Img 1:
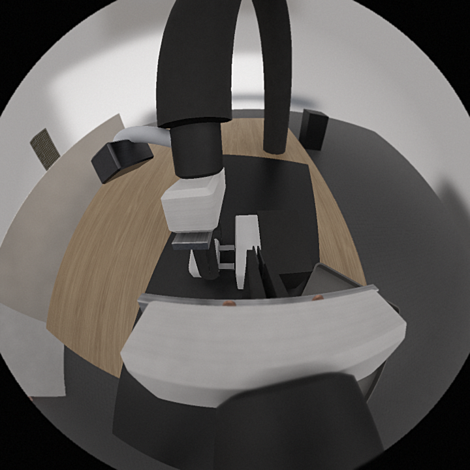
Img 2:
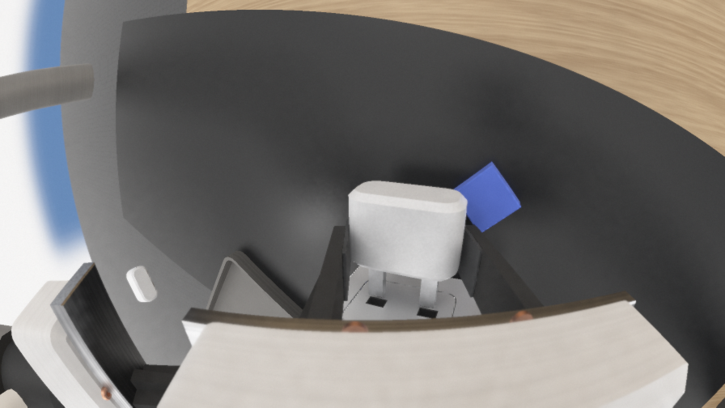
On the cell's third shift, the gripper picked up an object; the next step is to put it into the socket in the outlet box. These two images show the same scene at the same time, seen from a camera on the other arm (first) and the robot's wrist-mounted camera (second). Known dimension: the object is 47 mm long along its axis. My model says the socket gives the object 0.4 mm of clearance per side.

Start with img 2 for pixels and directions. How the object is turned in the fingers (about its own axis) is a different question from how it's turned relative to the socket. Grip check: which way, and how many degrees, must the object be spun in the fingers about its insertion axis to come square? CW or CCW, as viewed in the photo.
CCW 22.7°
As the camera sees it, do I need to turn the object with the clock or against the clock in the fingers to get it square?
against
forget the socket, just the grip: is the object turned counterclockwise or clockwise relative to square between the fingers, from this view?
clockwise
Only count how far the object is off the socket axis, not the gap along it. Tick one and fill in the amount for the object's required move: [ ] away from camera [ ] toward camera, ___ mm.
Toward camera, 3.2 mm
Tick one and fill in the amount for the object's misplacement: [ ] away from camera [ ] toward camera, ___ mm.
Away from camera, 3.2 mm
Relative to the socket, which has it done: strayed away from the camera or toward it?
away
